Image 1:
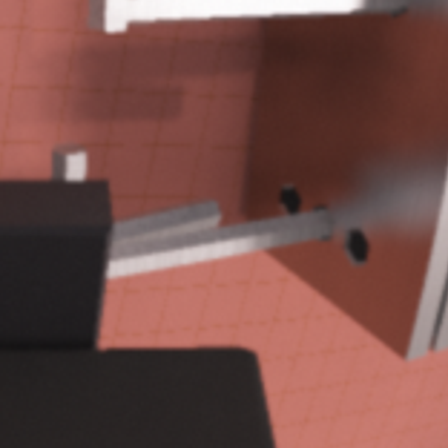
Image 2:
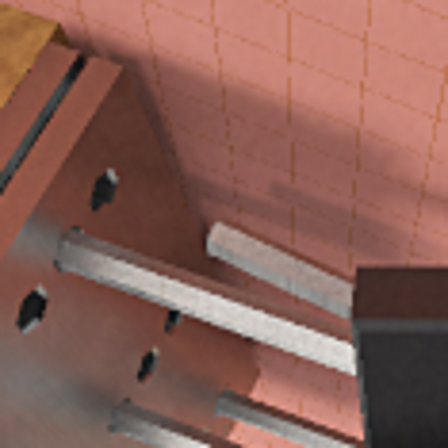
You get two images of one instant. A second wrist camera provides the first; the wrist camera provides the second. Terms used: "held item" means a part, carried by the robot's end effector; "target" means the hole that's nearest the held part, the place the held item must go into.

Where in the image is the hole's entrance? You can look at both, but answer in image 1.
(290, 201)
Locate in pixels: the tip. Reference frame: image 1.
(212, 211)
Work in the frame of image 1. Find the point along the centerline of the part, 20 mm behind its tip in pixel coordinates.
(121, 233)
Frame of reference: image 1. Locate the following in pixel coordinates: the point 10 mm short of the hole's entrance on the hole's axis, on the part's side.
(247, 209)
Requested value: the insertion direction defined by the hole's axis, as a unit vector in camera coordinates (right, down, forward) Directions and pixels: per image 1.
[0.94, -0.13, 0.33]
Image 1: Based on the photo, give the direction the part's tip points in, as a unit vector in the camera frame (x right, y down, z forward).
[0.89, -0.18, 0.41]
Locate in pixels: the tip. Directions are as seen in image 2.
(215, 234)
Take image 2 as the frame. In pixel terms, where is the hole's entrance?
(104, 192)
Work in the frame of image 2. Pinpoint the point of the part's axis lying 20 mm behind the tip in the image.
(336, 291)
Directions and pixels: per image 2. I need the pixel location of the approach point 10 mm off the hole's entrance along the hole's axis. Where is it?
(165, 214)
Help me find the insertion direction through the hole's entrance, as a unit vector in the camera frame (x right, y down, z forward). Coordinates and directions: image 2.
[-0.94, -0.33, 0.14]
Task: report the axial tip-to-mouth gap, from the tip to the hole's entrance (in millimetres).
17.9 mm
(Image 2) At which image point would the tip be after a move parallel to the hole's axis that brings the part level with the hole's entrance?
(105, 195)
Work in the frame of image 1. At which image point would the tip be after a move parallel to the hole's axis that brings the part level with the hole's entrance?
(291, 198)
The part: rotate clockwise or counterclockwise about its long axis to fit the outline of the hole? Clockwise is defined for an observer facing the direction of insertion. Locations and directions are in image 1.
counterclockwise
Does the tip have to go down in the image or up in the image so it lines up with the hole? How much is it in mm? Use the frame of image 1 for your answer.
down, 0.6 mm
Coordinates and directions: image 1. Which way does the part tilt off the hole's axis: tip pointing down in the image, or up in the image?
up
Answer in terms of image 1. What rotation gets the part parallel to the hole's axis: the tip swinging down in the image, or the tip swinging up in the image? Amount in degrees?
down, 3°
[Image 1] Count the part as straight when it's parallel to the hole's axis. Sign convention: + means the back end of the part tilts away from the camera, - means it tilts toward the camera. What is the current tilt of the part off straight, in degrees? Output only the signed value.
-5
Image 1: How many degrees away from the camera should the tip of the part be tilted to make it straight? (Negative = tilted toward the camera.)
-5°
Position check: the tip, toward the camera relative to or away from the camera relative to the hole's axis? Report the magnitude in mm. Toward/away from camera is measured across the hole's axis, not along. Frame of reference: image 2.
away, 0.6 mm
